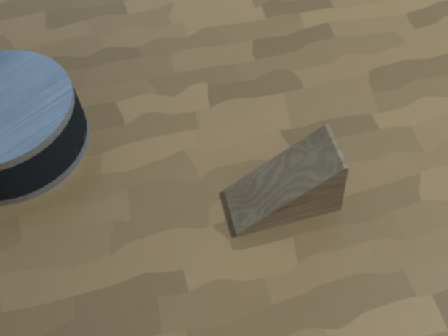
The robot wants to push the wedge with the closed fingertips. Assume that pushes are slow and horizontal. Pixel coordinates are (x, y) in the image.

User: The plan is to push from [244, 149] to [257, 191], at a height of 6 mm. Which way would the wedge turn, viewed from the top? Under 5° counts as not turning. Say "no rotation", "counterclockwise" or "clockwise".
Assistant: counterclockwise
